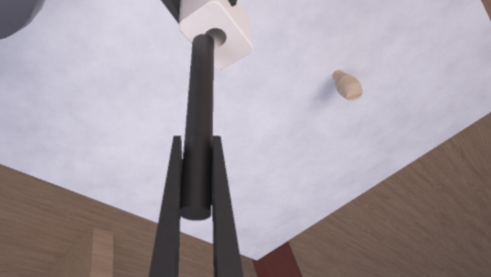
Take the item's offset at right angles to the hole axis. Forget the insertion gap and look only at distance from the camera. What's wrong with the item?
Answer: Too far from the camera.
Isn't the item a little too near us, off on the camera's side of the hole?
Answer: No
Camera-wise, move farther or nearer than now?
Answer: Nearer
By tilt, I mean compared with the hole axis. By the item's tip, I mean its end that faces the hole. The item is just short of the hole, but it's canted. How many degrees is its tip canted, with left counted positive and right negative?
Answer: -2°
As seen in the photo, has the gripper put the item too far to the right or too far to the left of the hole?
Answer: It has put it too far to the left.
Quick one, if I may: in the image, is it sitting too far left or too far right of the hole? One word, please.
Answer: left
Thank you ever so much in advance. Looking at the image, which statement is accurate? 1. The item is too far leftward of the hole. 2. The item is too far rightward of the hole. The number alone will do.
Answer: 1
